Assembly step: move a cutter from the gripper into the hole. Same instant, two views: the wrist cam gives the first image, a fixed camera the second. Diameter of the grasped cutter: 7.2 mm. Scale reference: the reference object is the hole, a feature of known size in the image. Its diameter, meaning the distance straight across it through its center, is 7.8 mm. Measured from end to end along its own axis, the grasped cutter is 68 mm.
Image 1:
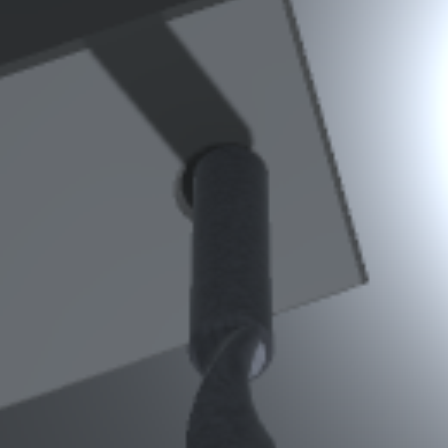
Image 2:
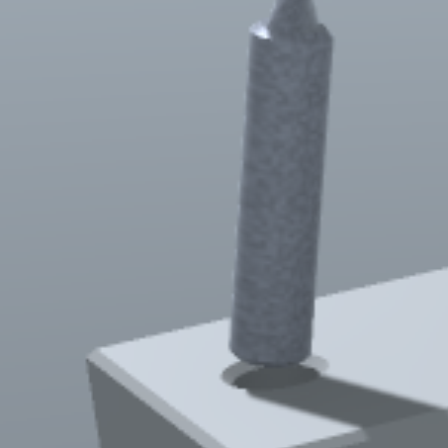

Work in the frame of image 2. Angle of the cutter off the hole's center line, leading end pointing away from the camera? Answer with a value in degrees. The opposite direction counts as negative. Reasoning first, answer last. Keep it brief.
If it were straight, the cutter would be seen about 71° from end-on
It's seen about 72° from end-on
Its rear end leans 72 - 71 = 1° away from the camera, so its leading end points toward the camera
Answer: -1

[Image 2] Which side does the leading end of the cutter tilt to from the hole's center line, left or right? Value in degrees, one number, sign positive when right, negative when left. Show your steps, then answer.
Leading end at (269, 357)
30 mm back along its center line: (292, 31)
If it were straight, that would be at (223, 33)
The difference has a component of 68.4 px right
At about 11.83 px/mm, that's 68.4 / 11.83 = 5.8 mm
Its rear end leans asin(5.8 / 30) = 11° that way, so its leading end points left
Answer: -11

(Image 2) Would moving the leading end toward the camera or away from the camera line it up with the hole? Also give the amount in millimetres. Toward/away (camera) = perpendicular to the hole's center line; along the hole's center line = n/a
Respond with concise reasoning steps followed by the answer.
Image 2: leading end at (269, 357), hole at (275, 371)
Image 1: leading end at (231, 175), hole at (221, 185)
Let g be the gap along the axis, d the offset away from image 2's camera, and s the offset to the right in image 2
s ≈ -0.3 mm
In image 2 it looks 1.2 mm out along the axis: 0.94 g + 0.34 d = 1.2
In image 1 it looks -0.6 mm out along the axis: 0.51 g + 0.79 d - 0.34 s = -0.6
Solving: g = 2.1 mm, d = -2.2 mm
Answer: away, 2.2 mm
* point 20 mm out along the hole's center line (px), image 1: (264, 292)
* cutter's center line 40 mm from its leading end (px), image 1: (231, 422)
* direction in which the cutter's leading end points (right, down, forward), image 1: [0.00, -0.47, 0.88]
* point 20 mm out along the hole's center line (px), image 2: (245, 159)
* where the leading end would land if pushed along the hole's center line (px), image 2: (272, 379)
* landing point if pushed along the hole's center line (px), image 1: (226, 164)
